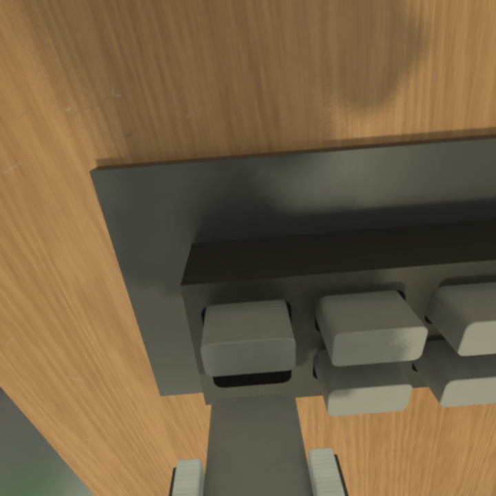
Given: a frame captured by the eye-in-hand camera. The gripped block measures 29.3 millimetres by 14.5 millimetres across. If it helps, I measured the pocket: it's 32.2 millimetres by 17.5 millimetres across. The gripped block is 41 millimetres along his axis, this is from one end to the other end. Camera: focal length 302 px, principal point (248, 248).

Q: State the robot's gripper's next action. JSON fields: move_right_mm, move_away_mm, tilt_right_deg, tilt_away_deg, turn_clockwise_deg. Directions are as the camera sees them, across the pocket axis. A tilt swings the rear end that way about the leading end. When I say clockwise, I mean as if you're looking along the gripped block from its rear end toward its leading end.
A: {"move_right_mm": 0.0, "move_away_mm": 1.0, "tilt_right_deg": 1, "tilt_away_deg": 0, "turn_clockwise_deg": 0}
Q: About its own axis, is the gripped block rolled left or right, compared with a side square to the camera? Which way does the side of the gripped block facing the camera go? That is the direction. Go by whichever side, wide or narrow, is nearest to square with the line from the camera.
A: Left
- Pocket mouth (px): (251, 371)
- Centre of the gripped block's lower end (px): (254, 409)
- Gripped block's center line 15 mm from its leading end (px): (256, 454)
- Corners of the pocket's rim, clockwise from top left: (209, 359), (291, 352), (291, 382), (214, 388)
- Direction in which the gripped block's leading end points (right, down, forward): [-0.03, -0.47, 0.88]
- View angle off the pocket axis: 50 degrees
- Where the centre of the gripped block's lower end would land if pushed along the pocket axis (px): (251, 369)
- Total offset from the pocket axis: 1 mm
